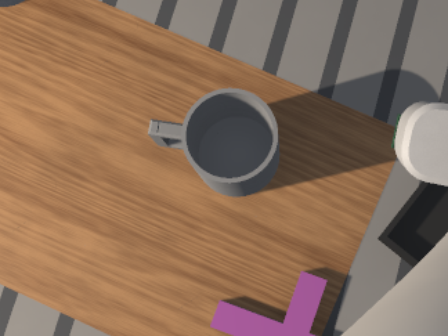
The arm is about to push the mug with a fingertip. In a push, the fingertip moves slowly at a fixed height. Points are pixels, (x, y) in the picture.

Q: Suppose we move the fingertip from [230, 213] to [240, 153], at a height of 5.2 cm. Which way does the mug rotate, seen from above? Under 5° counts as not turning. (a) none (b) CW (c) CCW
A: c
